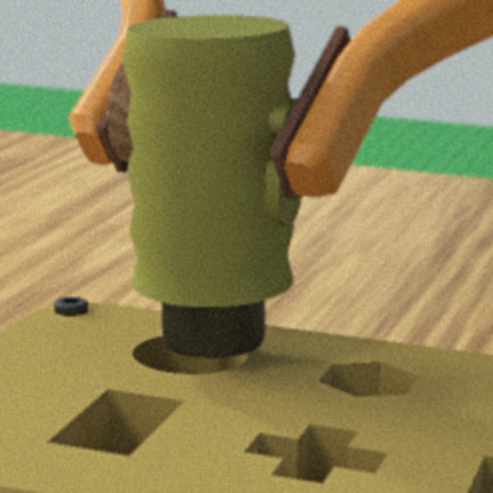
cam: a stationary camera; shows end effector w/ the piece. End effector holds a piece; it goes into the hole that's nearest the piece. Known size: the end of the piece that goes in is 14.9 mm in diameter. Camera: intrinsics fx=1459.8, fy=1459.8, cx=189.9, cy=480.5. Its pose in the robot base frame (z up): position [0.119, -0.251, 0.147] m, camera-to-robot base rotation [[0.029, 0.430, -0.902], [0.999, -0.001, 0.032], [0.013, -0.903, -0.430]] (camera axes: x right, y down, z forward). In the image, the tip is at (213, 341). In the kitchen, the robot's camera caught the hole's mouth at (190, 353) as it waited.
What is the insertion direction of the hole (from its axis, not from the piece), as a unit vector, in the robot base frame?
[0.00, 0.00, -1.00]
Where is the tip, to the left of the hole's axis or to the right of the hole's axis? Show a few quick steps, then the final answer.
Tip at (213, 341), hole at (190, 353)
Gap along the axis ≈ 2.6 mm
Pushed straight in, it lands at (213, 358)
Its miss has a component of 23.3 px to the right
Scale that way ≈ 6.83 px/mm
Offset = 23.3 / 6.83 = 3.4 mm
Answer: Right
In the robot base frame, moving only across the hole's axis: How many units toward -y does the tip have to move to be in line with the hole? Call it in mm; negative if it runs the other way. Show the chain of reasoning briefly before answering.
Move to the right ≈ -3.4 mm, along [0.04, 1.00, 0.00]
Move away from the viewer ≈ 1.8 mm, along [-1.00, 0.04, 0.00]
y: -3.4 × 1.0 + 1.8 × 0.04 = -3.3 mm
Answer: 3.3
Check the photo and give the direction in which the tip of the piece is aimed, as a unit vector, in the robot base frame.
[0.00, 0.04, -1.00]
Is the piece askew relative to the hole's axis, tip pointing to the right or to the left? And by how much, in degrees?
Right, 2 degrees
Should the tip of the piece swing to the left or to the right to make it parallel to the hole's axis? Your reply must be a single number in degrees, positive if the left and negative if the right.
2
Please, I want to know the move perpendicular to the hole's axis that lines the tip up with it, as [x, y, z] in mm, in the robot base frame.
[-2.0, -3.3, 0.0]
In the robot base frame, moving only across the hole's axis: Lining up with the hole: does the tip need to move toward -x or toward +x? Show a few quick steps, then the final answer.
Move to the right ≈ -3.4 mm, along [0.04, 1.00, 0.00]
Move away from the viewer ≈ 1.8 mm, along [-1.00, 0.04, 0.00]
x: -3.4 × 0.04 + 1.8 × -1.0 = -1.9 mm
Answer: -x
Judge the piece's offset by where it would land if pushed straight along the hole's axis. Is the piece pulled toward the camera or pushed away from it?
pulled
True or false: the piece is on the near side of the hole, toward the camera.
True
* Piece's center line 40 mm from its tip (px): (208, 58)
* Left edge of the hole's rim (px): (132, 352)
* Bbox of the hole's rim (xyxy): [132, 333, 247, 374]
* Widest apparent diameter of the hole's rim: 115 px
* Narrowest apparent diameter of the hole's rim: 41 px
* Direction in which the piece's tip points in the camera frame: [0.02, 0.90, 0.43]
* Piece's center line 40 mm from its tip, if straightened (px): (219, 58)
